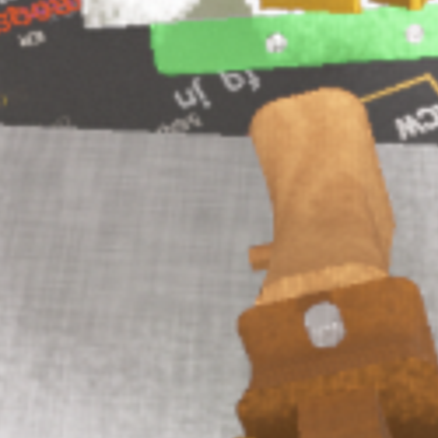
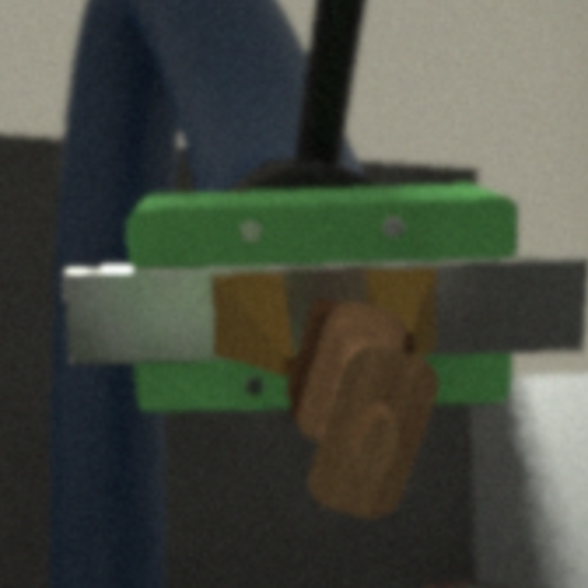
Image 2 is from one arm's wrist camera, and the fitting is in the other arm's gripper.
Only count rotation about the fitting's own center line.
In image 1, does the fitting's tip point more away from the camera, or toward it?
away
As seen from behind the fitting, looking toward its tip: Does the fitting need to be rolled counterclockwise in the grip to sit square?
no
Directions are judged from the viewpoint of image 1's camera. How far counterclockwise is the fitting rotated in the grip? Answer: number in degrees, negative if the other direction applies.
17
